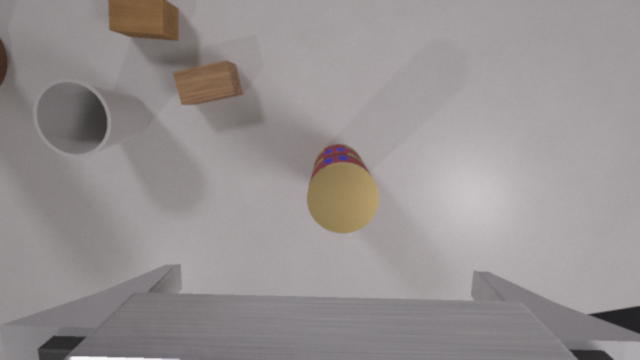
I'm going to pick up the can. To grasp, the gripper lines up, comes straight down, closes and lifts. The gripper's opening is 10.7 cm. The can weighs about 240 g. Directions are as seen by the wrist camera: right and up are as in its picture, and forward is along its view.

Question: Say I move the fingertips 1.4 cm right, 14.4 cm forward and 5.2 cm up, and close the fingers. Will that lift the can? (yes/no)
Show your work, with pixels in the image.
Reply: Open fingertips: (270, 158) and (412, 161)
Their height above the table: 11.9 cm
Way in: clear.
The fingers overlap it by 1.5 cm from their tips.
They meet a corner or a slope.
That's too steep for friction to hold.
Answer: no

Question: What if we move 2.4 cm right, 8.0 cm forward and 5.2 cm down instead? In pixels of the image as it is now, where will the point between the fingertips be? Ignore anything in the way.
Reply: (365, 332)

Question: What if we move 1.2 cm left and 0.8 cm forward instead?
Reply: (295, 274)

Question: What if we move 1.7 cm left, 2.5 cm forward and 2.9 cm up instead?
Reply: (285, 197)

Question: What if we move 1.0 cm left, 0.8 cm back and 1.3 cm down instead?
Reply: (297, 322)

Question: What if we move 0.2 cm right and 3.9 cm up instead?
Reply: (332, 174)

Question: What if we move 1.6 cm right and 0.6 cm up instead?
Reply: (369, 263)

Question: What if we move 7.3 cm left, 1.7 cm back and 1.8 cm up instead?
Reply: (101, 238)
